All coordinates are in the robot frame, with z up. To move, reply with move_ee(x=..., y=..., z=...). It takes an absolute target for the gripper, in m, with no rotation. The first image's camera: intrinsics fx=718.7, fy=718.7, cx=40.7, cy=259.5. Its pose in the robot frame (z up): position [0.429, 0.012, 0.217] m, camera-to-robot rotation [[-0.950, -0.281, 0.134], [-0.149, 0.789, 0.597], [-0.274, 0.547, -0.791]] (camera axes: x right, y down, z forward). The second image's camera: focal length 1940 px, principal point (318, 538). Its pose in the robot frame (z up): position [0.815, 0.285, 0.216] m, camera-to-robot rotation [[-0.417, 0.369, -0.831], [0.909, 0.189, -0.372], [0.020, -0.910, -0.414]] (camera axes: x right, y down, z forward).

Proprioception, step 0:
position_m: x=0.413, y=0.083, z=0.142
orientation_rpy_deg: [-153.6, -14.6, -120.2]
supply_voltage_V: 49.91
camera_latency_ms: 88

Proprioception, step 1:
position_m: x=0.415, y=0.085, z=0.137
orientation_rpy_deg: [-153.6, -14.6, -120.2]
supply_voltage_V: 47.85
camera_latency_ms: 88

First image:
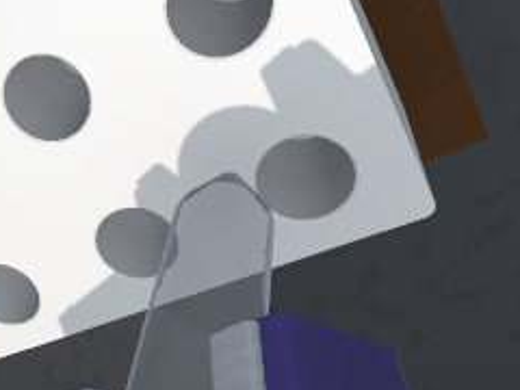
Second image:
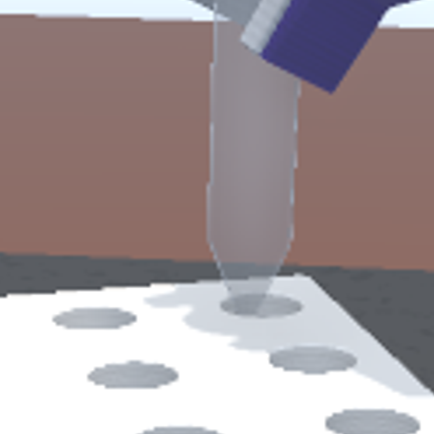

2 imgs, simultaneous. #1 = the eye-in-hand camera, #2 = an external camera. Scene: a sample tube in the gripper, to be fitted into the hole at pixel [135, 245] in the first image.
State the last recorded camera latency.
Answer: 88 ms
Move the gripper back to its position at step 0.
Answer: move_ee(x=0.413, y=0.083, z=0.142)
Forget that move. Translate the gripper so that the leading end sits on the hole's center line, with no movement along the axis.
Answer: move_ee(x=0.431, y=0.110, z=0.137)
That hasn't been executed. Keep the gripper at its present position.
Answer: move_ee(x=0.415, y=0.085, z=0.137)
